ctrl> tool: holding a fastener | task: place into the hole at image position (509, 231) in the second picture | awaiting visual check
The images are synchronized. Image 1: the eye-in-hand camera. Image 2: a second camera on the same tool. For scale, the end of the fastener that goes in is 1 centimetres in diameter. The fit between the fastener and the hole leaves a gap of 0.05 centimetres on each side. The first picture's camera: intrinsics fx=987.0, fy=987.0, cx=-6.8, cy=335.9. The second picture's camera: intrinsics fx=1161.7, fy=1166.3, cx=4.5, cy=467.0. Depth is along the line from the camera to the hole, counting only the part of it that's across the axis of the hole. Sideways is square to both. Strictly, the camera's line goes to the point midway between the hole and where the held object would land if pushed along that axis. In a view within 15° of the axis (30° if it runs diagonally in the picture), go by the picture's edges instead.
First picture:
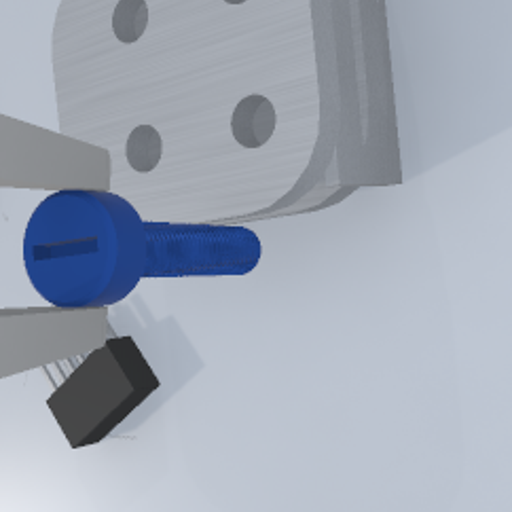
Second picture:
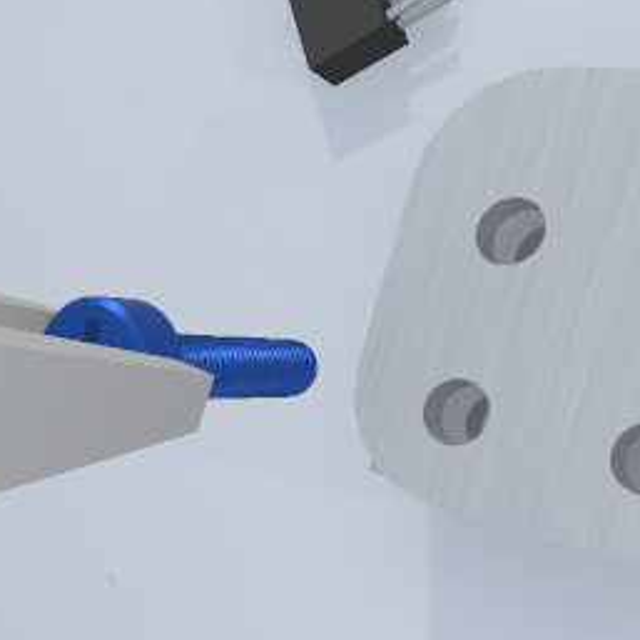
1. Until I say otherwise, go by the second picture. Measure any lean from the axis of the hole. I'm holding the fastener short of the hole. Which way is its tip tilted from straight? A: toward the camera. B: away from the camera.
B

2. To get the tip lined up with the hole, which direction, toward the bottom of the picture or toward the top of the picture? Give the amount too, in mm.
up, 33.9 mm

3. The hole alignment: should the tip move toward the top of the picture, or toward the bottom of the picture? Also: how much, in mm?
up, 33.9 mm

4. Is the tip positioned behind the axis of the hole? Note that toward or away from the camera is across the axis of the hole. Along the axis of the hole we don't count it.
yes

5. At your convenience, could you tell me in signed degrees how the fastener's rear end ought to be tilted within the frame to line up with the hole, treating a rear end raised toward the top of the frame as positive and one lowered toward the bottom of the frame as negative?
+7°

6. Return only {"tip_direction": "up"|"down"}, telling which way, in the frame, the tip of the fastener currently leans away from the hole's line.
{"tip_direction": "up"}
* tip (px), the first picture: (239, 250)
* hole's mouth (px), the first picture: (143, 148)
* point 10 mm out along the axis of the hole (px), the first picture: (114, 148)
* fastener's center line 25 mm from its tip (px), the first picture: (174, 250)
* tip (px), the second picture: (292, 368)
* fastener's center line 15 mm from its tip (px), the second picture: (247, 367)
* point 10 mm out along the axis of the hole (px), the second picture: (486, 216)
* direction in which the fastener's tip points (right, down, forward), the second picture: [0.67, -0.06, 0.74]
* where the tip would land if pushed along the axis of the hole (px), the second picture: (315, 374)
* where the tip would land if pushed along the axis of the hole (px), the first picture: (263, 248)

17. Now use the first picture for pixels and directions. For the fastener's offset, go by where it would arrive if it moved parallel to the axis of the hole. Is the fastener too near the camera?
Yes

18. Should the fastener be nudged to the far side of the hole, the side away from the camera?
Yes
